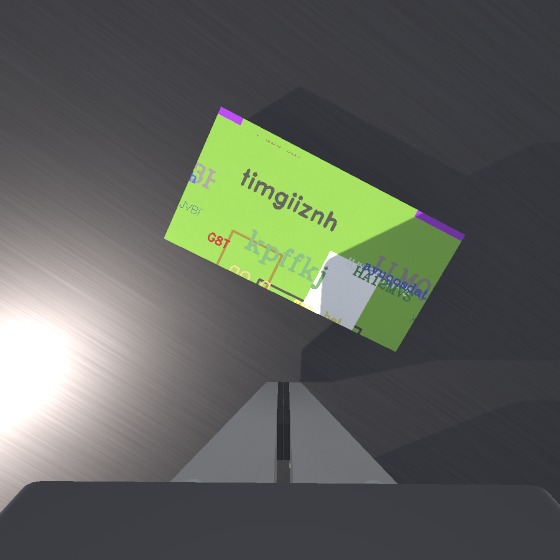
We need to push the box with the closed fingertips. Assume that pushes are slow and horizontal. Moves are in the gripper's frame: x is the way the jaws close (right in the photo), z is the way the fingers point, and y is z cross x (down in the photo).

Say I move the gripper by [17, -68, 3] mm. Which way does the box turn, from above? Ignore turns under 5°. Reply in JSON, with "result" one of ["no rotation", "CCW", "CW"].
{"result": "CCW"}
